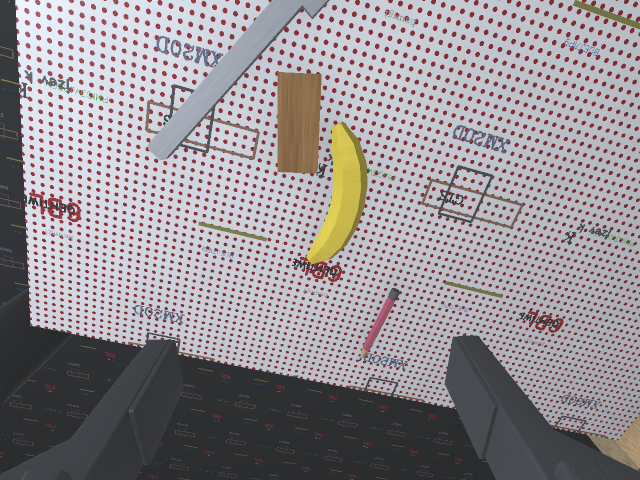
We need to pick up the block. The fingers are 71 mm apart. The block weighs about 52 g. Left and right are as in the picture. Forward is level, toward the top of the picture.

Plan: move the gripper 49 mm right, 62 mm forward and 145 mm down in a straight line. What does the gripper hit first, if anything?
Nothing
